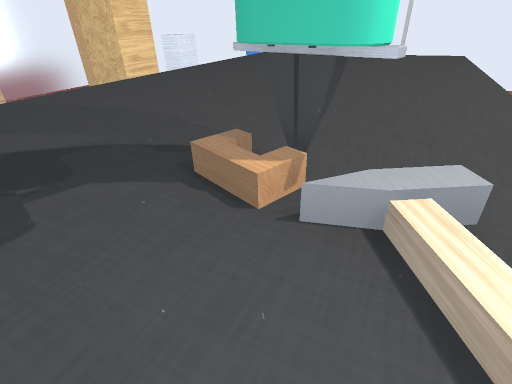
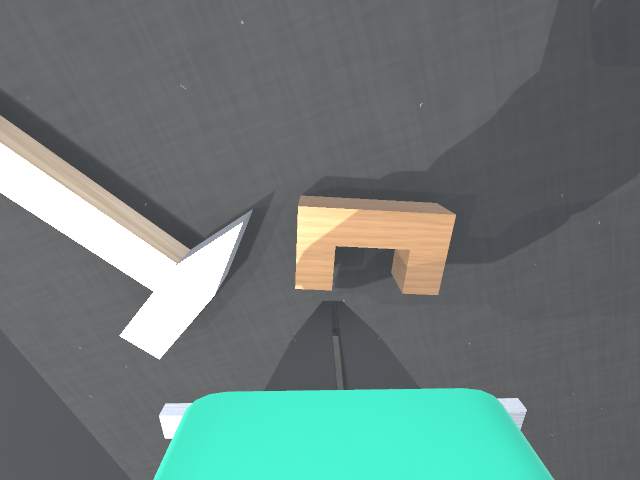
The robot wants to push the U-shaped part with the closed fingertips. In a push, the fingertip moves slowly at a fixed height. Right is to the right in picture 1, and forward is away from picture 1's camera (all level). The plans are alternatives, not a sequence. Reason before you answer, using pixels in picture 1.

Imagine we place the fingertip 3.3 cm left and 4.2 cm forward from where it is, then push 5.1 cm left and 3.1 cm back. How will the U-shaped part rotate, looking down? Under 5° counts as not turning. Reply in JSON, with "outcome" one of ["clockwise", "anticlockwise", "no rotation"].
Center of mass: [241, 164]
Path: [256, 137] to [196, 150]
Looking along the push, its line passes 4.3 cm right of the center of mass.
Pushing on the right turns it counterclockwise.
Answer: {"outcome": "anticlockwise"}

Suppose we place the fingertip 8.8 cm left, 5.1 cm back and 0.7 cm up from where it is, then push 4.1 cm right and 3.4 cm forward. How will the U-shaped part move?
Center of mass: [241, 164]
Path: [173, 177] to [238, 155]
Looking along the push, its line passes 0.1 cm left of the center of mass.
That leaves almost no lever to turn it.
Answer: It slides along with almost no turn.

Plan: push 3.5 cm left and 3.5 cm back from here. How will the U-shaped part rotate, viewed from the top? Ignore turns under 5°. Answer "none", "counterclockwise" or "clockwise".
Center of mass: [241, 164]
Path: [297, 153] to [254, 173]
Looking along the push, its line passes 2.1 cm left of the center of mass.
Pushing on the left turns it clockwise.
Answer: clockwise

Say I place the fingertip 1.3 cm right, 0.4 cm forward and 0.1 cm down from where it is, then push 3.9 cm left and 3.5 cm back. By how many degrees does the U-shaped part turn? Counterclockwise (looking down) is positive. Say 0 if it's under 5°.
Center of mass: [241, 164]
Path: [312, 152] to [266, 172]
Looking along the push, its line passes 2.3 cm left of the center of mass.
Pushing on the left turns it clockwise.
Answer: -25

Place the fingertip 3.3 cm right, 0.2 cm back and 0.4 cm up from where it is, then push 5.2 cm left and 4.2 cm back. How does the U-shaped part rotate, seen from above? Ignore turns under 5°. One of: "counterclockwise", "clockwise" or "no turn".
Center of mass: [241, 164]
Path: [340, 148] to [278, 173]
Looking along the push, its line passes 3.9 cm left of the center of mass.
Pushing on the left turns it clockwise.
Answer: clockwise
